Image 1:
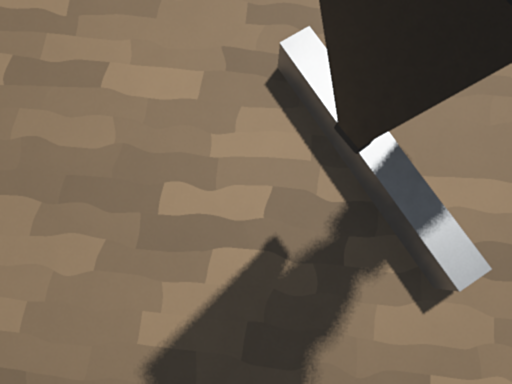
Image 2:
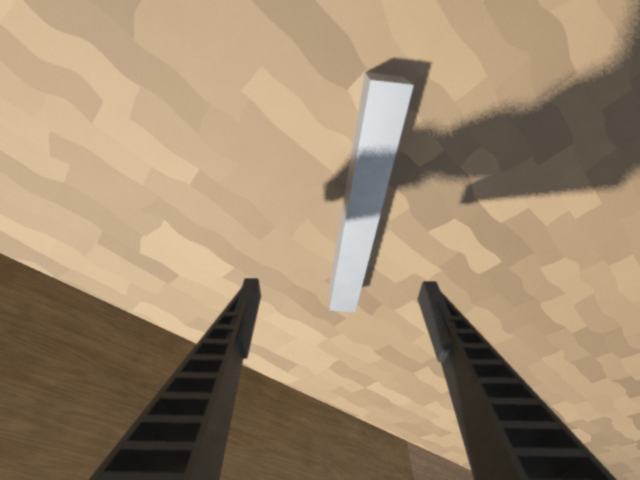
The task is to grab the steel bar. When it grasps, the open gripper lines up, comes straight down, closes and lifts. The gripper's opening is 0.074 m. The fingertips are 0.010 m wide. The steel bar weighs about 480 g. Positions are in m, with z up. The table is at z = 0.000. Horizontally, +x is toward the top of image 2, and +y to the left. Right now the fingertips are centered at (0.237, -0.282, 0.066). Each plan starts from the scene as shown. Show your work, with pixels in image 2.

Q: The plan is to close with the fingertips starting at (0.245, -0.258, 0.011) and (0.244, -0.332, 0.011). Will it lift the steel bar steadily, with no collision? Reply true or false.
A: Open fingertips: (296, 213) and (420, 215)
Their height above the table: 0.011 m
Way in: clear.
The fingers overlap it by 0.011 m from their tips.
Width at the pads: 0.018 m
Once gripped, the pads press on it about 5° from head-on.
Weight: about 480 g
Center of mass: (359, 215), 0.001 m horizontally from the middle of where it's gripped
The pads can hold that.
Answer: true

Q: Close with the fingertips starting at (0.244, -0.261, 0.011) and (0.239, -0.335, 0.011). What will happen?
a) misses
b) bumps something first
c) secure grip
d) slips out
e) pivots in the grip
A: Open fingertips: (301, 213) and (424, 220)
Their height above the table: 0.011 m
Way in: clear.
The fingers overlap it by 0.012 m from their tips.
Width at the pads: 0.018 m
Once gripped, the pads press on it head-on.
Weight: about 480 g
Center of mass: (359, 215), 0.001 m horizontally from the middle of where it's gripped
The pads can hold that.
Answer: c

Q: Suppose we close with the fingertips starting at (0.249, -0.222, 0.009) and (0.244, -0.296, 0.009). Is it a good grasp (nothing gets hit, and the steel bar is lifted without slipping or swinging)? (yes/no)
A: Open fingertips: (236, 204) and (359, 212)
Their height above the table: 0.009 m
Way in: a finger hits the steel bar at (365, 216).
Answer: no

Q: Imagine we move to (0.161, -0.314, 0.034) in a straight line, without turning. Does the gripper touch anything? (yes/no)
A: Path of the gripper's tip: (339, 288) to (379, 333)
Height above the table: 0.066 m to 0.034 m
Nothing is in the way.
Answer: no

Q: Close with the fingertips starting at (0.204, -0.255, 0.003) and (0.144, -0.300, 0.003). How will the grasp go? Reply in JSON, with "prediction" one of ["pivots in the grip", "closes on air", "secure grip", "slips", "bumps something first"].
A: Open fingertips: (296, 256) and (353, 312)
Their height above the table: 0.003 m
Way in: clear.
The fingers overlap it by 0.020 m from their tips.
They meet a corner or a slope.
That's too steep for friction to hold.
Answer: {"prediction": "slips"}

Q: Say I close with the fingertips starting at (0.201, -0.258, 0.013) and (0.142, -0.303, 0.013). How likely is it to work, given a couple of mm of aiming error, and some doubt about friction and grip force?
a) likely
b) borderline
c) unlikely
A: Open fingertips: (299, 269) and (358, 325)
Their height above the table: 0.013 m
Way in: clear.
The fingers overlap it by 0.010 m from their tips.
They meet a corner or a slope.
That's too steep for friction to hold.
Answer: c
